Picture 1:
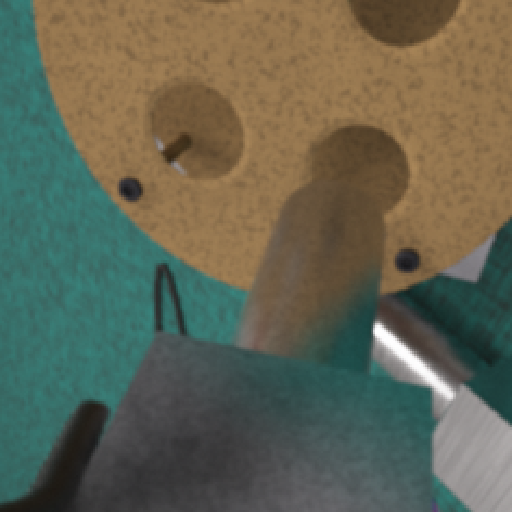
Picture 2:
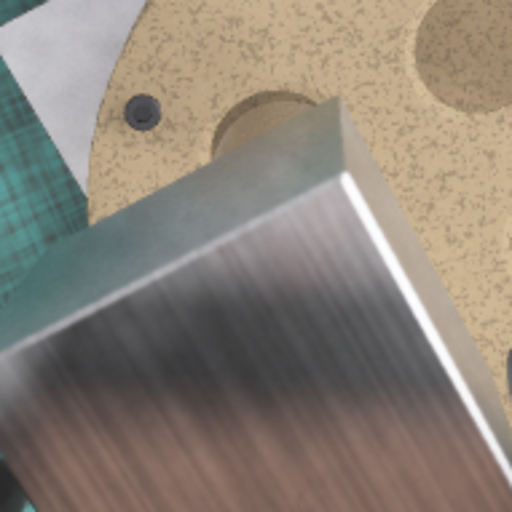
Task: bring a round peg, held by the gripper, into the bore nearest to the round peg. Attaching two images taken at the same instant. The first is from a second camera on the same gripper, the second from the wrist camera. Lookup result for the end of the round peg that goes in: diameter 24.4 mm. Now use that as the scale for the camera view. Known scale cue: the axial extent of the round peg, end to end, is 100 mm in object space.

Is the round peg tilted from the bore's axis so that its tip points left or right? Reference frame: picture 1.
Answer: left
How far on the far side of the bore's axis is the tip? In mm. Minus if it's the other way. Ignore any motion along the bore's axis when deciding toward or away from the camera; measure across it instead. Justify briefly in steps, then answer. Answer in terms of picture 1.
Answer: Picture 1: tip at [330, 231], bore at [359, 175]
Picture 2: tip at [287, 174], bore at [277, 156]
Let g be the gap along the axis, d the offset away from picture 1's camera, and s the offset to the right in picture 1
s ≈ -1.2 mm
In picture 1 it looks 13.3 mm out along the axis: 0.38 g + 0.93 d + 0.01 s = 13.3
In picture 2 it looks 3.2 mm out along the axis: 0.24 g - 0.97 d + 0.09 s = 3.2
Solving: g = 27.0 mm, d = 3.3 mm
So: 3.3
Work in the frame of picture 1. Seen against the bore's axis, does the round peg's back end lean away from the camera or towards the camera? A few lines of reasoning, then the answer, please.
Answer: If it were straight, the round peg would be seen about 27° from end-on
It's seen about 30° from end-on
Its back end leans 30 - 27 = 3° away from the camera, so its tip points towards the camera
So: away
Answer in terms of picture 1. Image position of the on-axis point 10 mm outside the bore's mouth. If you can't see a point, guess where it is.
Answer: [353, 191]
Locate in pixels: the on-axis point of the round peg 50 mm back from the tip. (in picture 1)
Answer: [294, 384]
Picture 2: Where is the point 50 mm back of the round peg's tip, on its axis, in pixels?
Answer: [276, 270]
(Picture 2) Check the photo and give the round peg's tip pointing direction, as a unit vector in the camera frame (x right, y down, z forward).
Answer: [0.00, -0.22, 0.98]
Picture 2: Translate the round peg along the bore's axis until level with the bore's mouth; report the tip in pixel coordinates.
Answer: [277, 137]
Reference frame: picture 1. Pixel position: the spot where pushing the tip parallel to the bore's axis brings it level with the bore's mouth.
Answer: [350, 185]
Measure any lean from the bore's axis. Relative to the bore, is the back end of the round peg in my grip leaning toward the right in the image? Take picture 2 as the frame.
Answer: No
